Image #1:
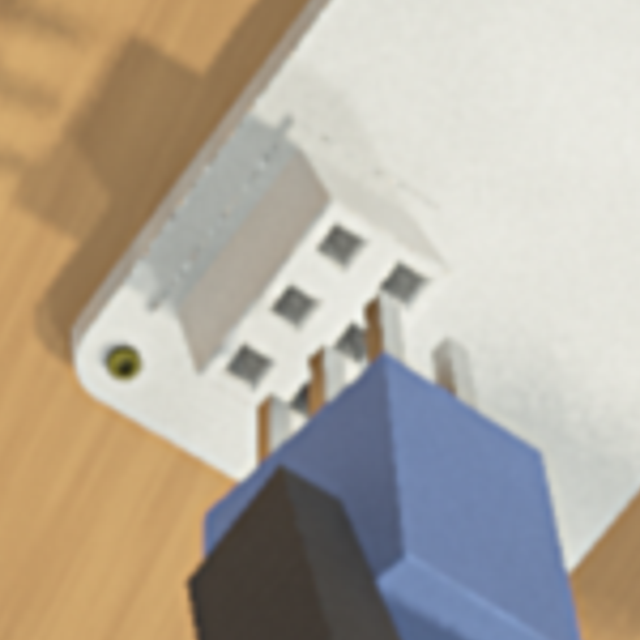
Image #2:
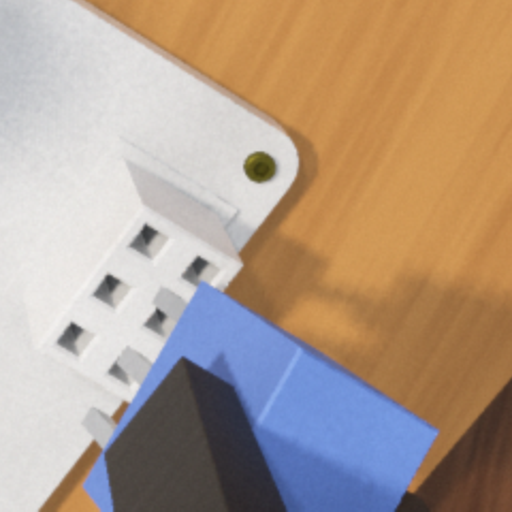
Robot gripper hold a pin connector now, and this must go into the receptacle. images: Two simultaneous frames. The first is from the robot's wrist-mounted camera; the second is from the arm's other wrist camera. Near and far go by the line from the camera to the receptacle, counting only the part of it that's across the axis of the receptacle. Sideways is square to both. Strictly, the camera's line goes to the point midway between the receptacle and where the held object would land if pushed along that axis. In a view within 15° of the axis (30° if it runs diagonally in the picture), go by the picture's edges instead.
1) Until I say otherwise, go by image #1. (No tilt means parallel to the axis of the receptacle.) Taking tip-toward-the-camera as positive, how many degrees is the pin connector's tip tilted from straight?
7 degrees

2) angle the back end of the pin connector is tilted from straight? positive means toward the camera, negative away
-7°

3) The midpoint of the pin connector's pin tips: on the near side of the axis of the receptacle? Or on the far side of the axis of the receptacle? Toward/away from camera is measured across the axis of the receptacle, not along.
Near side

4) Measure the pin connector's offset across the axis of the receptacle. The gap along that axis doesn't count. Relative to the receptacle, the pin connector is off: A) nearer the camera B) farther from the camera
A

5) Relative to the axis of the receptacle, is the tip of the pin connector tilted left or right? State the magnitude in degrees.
Right, 15 degrees

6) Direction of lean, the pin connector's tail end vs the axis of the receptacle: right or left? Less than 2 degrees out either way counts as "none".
Left
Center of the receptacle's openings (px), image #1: x=324, y=326
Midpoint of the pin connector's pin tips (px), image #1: x=359, y=377
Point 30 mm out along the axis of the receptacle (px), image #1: x=409, y=492
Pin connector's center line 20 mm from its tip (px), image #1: x=372, y=538
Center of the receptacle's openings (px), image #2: x=138, y=308
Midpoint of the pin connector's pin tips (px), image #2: x=157, y=374
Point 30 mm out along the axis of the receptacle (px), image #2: x=191, y=458
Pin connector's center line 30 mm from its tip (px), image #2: x=276, y=483
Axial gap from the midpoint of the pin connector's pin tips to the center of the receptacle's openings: 13 mm
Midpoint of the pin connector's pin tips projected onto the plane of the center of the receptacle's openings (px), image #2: x=137, y=317
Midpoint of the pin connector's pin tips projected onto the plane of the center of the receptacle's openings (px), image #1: x=327, y=315
